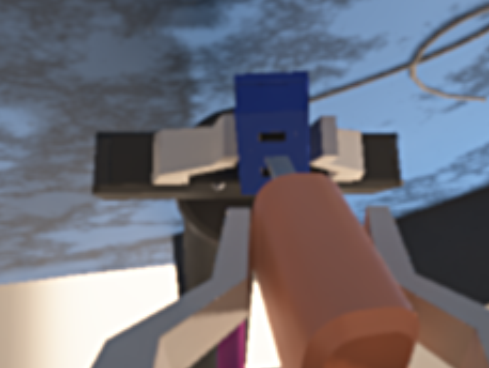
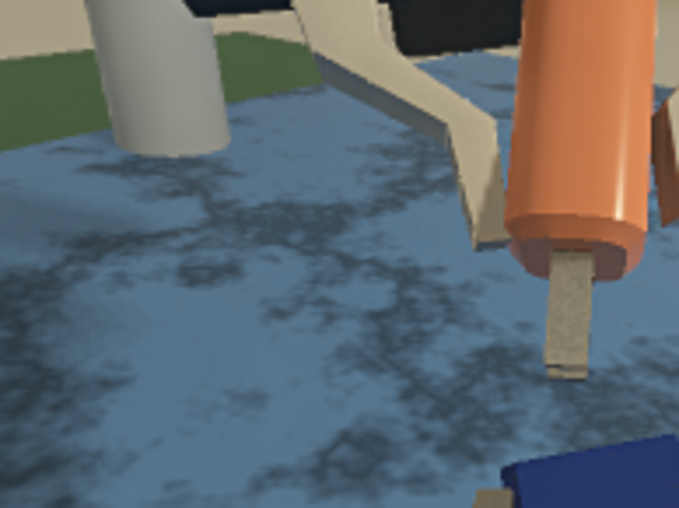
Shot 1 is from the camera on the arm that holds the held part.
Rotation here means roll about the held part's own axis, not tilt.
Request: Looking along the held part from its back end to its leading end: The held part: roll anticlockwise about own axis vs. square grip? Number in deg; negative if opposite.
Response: -8.5

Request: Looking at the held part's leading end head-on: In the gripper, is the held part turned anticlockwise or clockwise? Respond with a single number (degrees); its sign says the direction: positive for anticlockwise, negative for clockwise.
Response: 8.5

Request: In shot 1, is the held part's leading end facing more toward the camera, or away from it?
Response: Away
